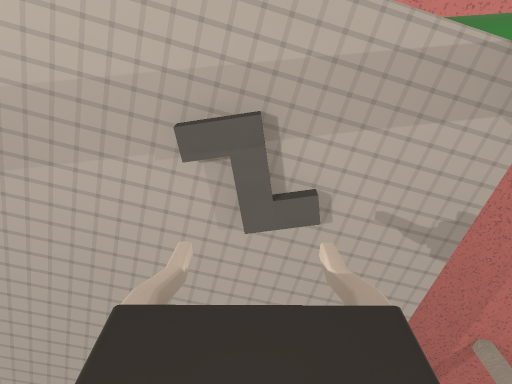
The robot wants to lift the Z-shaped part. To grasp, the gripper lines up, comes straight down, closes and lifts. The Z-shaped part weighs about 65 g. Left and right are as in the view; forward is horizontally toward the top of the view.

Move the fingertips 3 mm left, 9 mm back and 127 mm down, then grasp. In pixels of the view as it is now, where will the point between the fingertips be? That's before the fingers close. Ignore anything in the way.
[252, 170]

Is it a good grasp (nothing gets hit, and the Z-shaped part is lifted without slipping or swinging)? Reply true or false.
true

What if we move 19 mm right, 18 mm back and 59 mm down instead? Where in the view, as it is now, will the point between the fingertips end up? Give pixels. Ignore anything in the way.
[284, 220]

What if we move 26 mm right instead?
[308, 249]

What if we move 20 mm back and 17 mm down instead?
[256, 260]

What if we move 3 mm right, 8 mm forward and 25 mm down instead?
[261, 210]
